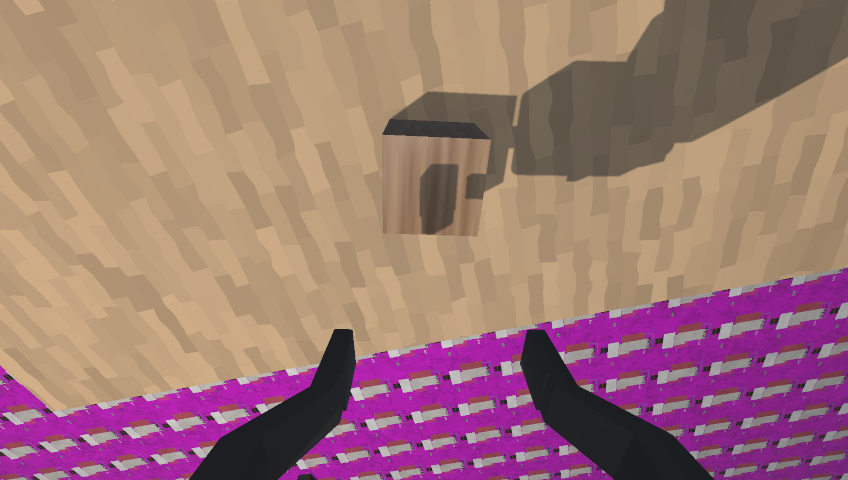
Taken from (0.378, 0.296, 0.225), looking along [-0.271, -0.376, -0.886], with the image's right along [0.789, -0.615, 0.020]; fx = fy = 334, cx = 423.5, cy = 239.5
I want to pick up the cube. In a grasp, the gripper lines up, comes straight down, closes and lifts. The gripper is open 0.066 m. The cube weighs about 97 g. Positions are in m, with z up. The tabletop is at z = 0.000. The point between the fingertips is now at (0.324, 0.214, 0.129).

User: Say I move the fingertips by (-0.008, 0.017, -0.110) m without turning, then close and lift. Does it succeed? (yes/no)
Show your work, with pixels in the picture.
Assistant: Open fingertips: (355, 214) and (454, 215)
Their height above the table: 0.019 m
Way in: a finger hits the cube at (462, 226).
Answer: no
